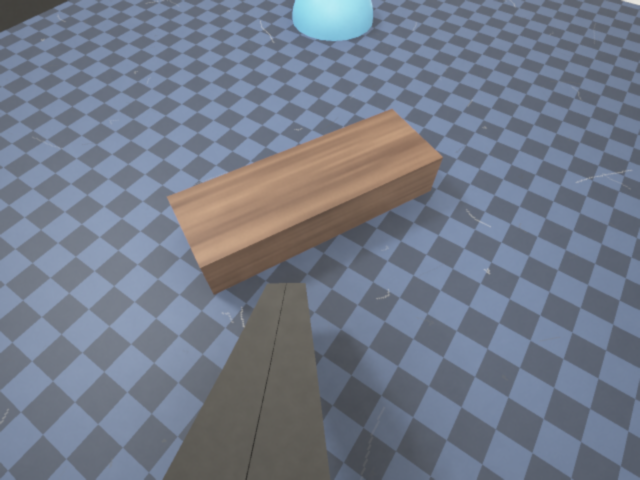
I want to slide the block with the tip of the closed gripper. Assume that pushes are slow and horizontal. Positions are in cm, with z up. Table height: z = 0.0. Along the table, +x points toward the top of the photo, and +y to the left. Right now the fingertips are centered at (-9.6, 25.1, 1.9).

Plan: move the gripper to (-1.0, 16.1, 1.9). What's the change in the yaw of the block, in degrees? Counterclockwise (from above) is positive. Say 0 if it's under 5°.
0
